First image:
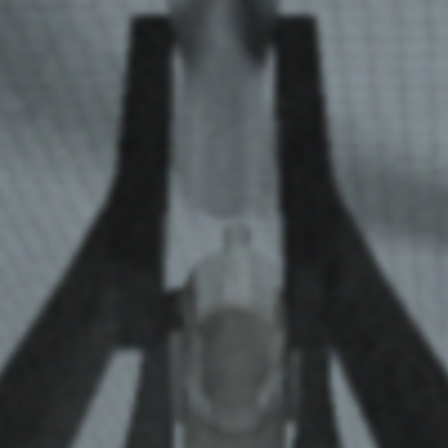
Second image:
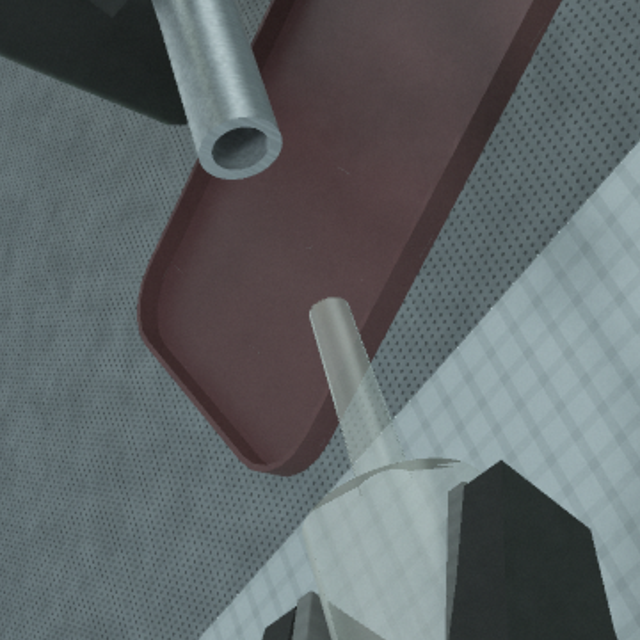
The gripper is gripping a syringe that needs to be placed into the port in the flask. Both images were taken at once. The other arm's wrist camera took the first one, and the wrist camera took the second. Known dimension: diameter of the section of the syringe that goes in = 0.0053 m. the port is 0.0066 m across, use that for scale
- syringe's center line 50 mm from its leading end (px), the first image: (235, 354)
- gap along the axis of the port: 24 mm
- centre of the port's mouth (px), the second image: (240, 148)
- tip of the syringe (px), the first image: (237, 235)

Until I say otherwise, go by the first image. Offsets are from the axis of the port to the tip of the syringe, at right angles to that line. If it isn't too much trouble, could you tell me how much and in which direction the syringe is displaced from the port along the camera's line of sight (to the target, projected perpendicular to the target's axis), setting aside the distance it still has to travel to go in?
3 mm away from the camera

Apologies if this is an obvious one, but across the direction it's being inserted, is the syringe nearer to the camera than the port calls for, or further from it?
further
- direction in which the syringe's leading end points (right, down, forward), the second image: [-0.27, -0.80, 0.54]
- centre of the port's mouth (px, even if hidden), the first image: (223, 185)
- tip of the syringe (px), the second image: (328, 310)
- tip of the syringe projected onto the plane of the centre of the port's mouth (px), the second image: (274, 148)
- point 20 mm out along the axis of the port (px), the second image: (283, 283)
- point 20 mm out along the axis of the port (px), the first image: (223, 246)
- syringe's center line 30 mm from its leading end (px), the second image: (410, 560)
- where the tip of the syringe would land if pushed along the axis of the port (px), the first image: (238, 162)

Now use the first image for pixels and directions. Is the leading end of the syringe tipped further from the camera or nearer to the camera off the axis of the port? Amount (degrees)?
further, 1 degree

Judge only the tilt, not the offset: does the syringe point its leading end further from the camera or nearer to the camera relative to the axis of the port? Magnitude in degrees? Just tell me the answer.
further, 1 degree

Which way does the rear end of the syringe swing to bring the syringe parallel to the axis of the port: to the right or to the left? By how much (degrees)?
0 degrees

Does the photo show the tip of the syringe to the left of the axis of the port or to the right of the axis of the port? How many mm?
right, 2 mm

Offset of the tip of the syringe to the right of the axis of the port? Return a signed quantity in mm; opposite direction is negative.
2

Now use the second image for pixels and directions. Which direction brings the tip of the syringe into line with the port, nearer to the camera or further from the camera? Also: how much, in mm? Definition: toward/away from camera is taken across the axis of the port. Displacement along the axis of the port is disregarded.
nearer, 2 mm

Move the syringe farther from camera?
No
